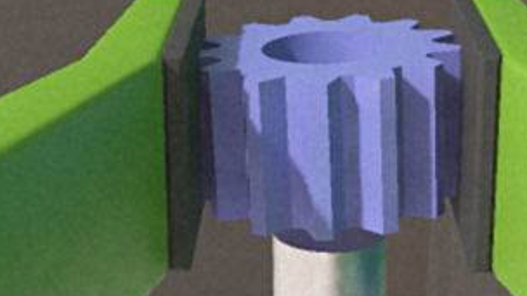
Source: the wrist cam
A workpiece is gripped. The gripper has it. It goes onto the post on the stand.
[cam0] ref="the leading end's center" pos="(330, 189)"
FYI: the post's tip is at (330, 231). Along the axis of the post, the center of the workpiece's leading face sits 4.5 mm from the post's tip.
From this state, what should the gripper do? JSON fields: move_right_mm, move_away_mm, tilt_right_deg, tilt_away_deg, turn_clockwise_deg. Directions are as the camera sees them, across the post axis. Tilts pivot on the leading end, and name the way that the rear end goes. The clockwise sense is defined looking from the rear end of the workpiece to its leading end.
{"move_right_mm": 0.0, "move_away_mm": 0.1, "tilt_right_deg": 2, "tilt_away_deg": 1, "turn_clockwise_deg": 0}

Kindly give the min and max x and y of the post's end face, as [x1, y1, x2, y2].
[273, 210, 387, 253]

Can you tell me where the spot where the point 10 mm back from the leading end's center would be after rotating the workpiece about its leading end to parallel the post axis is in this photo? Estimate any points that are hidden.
(331, 93)

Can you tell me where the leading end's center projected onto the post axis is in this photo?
(330, 189)

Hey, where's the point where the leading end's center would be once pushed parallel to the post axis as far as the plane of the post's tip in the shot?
(330, 231)
